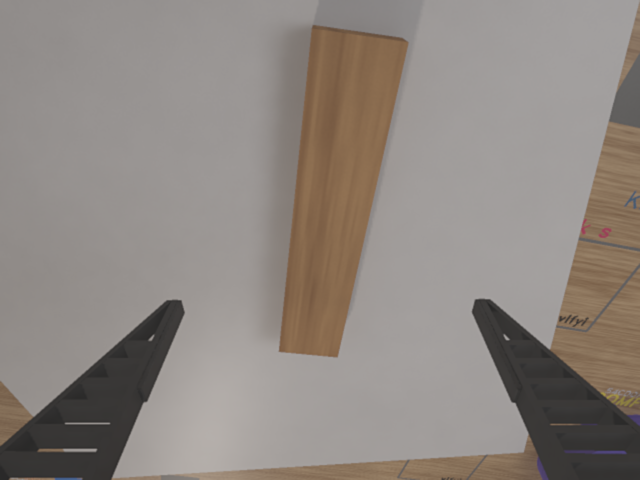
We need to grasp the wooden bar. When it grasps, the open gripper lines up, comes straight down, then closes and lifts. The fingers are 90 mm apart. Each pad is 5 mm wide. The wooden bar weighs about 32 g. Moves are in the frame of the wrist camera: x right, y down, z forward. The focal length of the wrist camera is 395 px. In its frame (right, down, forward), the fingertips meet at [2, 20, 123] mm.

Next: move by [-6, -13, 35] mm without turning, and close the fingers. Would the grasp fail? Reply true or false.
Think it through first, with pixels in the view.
Open fingertips: [198, 258] and [422, 257]
Their height above the table: 18 mm
Way in: clear.
Between the pads: nothing. They close 6 mm short of it.
Answer: true
